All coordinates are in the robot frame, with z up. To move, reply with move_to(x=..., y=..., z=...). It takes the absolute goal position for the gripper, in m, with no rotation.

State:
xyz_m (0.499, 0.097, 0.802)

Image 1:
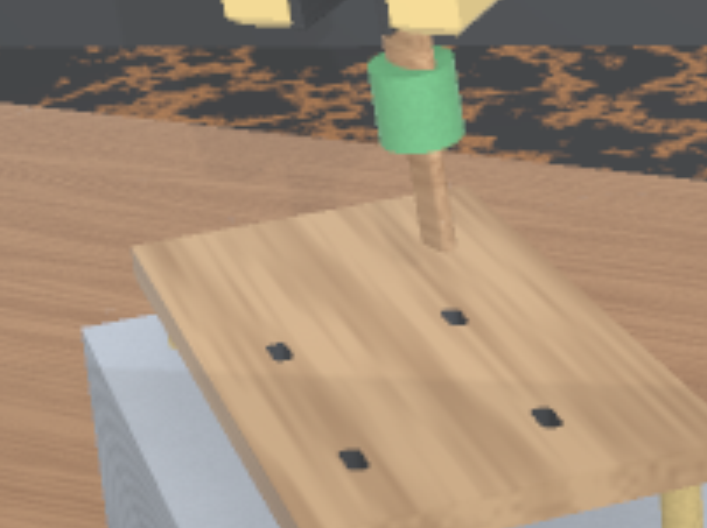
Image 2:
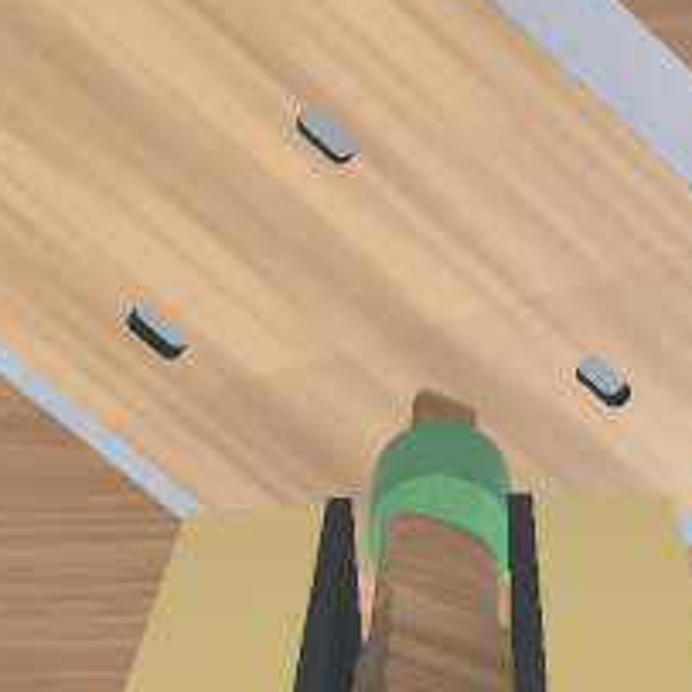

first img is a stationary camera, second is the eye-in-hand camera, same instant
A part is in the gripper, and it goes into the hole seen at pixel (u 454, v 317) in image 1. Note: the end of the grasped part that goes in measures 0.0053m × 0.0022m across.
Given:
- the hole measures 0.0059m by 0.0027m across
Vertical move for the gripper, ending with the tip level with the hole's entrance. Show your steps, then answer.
Now at (0.499, 0.097, 0.802)
Move by (0.000, 0.000, -0.019)
x: 0.499 + 0.000 = 0.499
y: 0.097 + 0.000 = 0.097
z: 0.802 - 0.019 = 0.783
=> move_to(x=0.499, y=0.097, z=0.783)
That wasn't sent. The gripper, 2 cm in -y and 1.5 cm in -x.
move_to(x=0.484, y=0.077, z=0.802)
